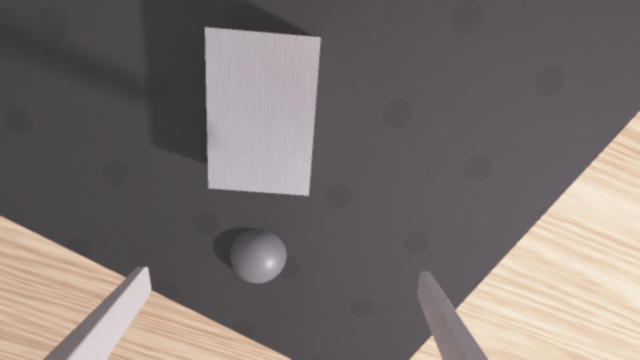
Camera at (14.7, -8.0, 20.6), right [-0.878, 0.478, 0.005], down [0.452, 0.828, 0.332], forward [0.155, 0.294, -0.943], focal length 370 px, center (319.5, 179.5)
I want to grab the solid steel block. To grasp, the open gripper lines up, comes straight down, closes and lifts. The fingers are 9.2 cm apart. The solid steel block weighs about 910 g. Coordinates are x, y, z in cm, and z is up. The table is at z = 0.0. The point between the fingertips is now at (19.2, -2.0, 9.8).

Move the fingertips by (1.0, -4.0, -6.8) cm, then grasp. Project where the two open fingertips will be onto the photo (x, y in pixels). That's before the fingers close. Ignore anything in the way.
(143, 144) and (332, 148)

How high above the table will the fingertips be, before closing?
3.0 cm

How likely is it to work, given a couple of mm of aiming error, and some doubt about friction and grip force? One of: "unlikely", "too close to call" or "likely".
too close to call

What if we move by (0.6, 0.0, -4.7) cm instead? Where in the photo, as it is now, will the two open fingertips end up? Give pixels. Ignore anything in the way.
(182, 224) and (381, 227)
